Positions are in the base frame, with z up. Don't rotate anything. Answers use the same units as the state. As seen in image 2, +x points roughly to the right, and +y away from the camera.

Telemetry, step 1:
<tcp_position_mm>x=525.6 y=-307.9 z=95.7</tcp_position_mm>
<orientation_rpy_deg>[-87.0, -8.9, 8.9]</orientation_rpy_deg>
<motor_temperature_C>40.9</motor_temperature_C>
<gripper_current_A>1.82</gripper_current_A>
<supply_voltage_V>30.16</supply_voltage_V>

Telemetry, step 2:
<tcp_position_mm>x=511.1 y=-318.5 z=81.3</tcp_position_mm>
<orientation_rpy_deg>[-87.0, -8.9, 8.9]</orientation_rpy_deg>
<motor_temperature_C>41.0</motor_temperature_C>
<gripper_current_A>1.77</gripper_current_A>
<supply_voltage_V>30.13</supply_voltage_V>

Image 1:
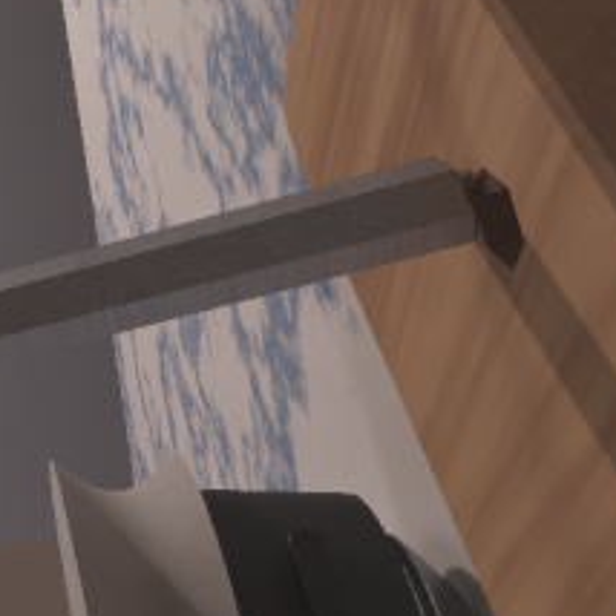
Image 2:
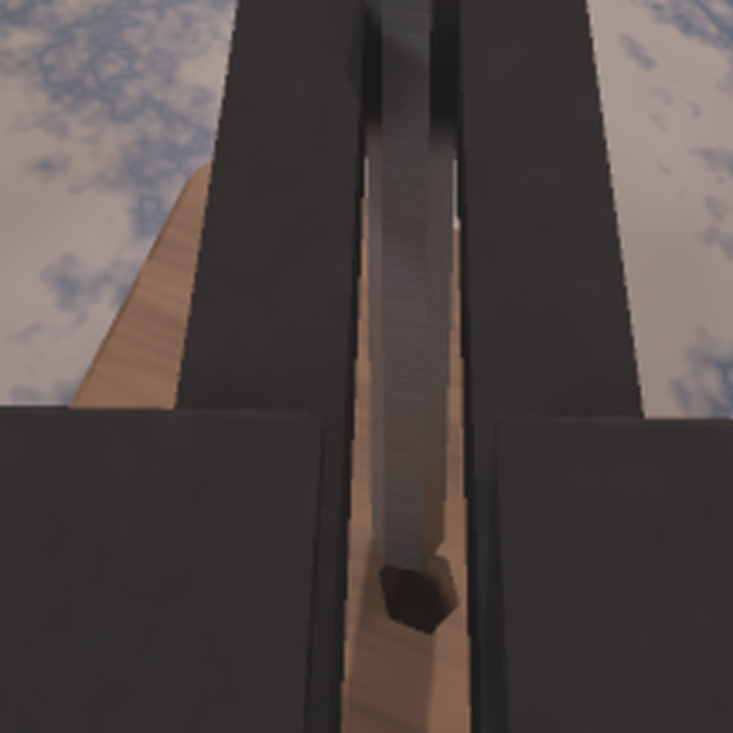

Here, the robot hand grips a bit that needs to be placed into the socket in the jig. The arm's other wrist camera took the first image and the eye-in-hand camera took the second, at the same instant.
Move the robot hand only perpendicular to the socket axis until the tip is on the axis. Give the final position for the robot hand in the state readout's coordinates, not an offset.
x=513.0 y=-322.6 z=81.3
